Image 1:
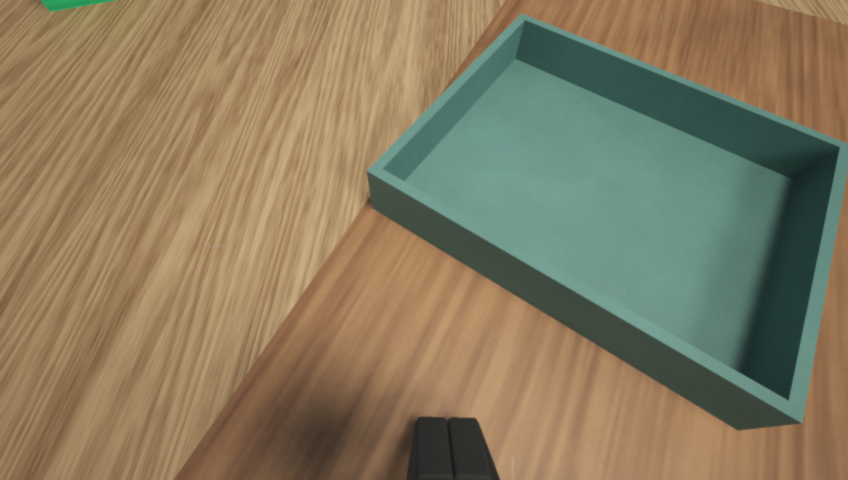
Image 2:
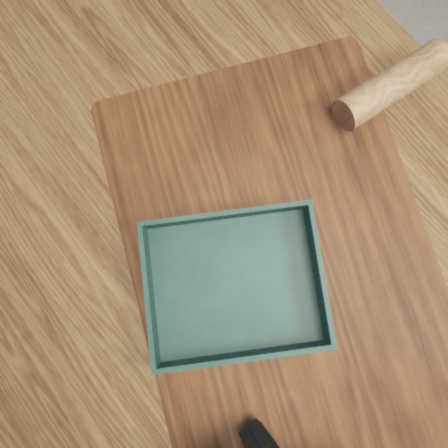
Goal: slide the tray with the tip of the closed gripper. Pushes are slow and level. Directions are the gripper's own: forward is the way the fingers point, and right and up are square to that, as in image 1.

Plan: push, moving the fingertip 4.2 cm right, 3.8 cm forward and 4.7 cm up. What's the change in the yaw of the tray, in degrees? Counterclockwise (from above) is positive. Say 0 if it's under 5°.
0

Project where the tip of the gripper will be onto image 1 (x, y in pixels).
(560, 255)
